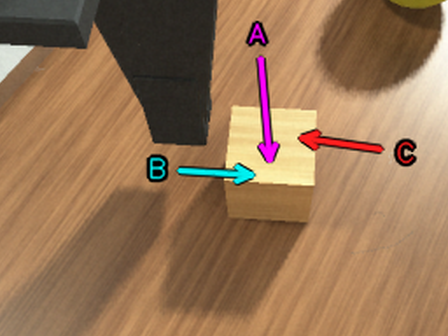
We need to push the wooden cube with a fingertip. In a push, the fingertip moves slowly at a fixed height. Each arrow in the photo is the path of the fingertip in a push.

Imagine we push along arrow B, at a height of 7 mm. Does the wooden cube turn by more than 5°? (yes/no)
no

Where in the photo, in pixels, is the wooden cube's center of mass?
[271, 165]

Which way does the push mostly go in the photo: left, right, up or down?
right

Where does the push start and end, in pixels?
From [180, 170] to [251, 175]
